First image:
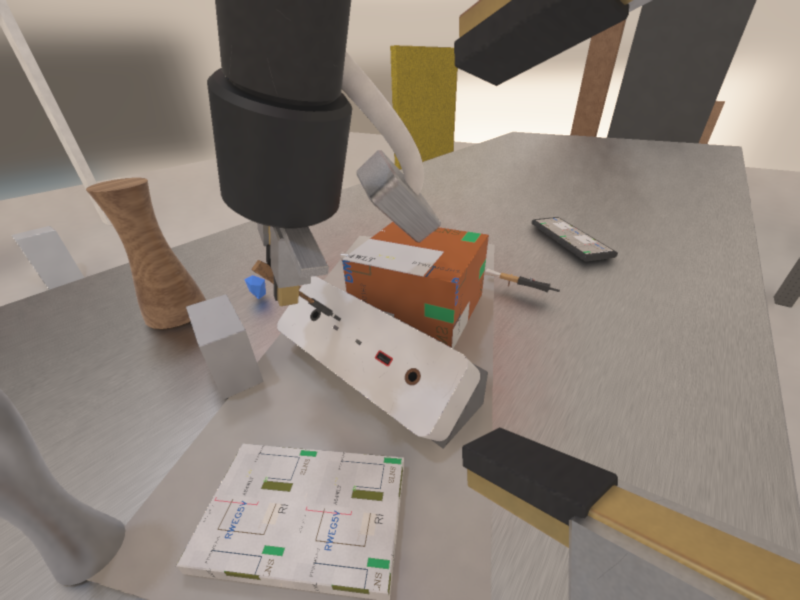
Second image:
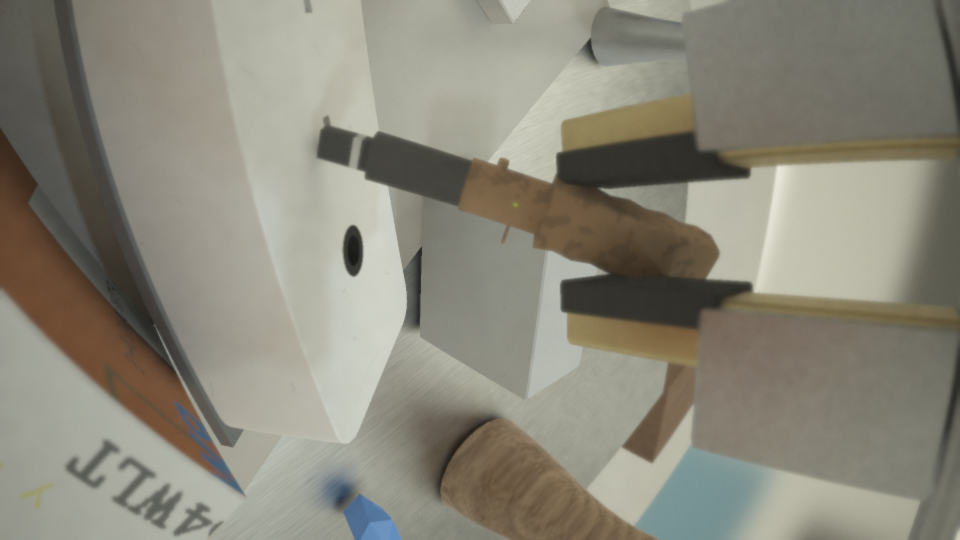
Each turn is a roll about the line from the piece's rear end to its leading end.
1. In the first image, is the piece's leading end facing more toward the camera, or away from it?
away
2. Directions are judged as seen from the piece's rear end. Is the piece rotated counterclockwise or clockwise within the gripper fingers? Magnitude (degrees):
counterclockwise, 29.7°
